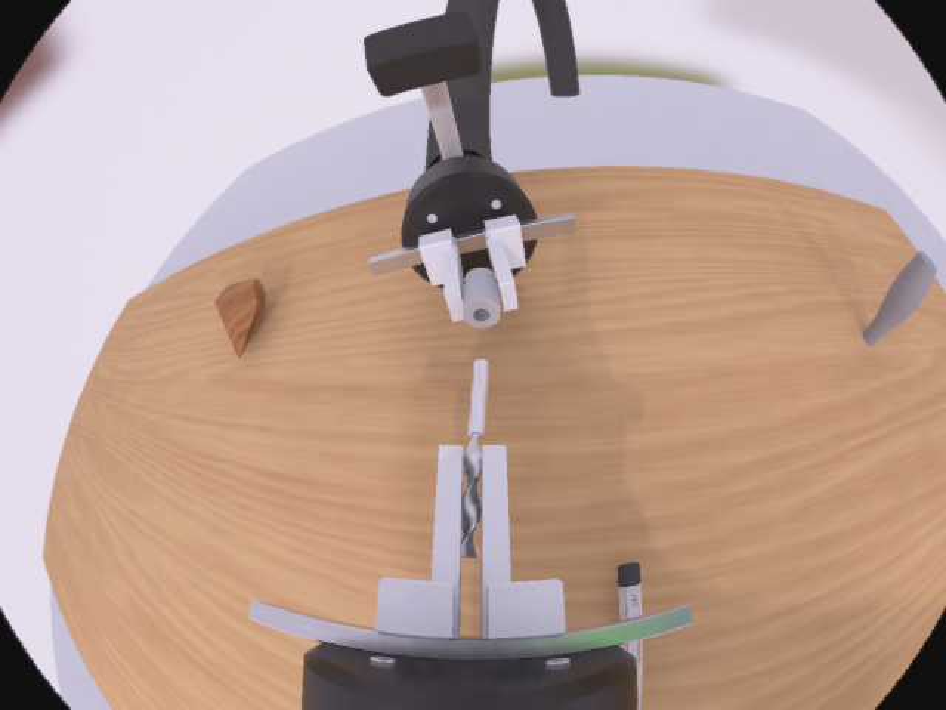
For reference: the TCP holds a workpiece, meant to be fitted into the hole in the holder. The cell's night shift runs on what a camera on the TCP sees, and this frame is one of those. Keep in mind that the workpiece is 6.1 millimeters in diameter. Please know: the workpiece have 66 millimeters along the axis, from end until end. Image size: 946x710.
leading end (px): [481, 363]
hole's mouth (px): [481, 314]
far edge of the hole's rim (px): [481, 321]
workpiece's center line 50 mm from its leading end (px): [471, 502]
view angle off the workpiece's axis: 51 degrees
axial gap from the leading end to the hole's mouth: 21.9 mm
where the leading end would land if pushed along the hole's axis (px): [481, 322]
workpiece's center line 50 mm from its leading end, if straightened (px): [482, 502]

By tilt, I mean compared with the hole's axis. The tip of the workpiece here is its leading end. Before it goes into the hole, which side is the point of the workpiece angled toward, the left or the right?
It's angled toward the right.

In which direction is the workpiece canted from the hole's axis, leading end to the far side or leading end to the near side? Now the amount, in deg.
near side, 1 degree

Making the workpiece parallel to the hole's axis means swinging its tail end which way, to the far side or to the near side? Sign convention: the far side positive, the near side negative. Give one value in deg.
-1

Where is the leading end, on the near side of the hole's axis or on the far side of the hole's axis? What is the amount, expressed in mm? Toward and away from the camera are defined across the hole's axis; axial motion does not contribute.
far side, 3.9 mm

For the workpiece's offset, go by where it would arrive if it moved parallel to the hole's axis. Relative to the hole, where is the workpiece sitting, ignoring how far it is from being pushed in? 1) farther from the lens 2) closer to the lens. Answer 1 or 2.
1
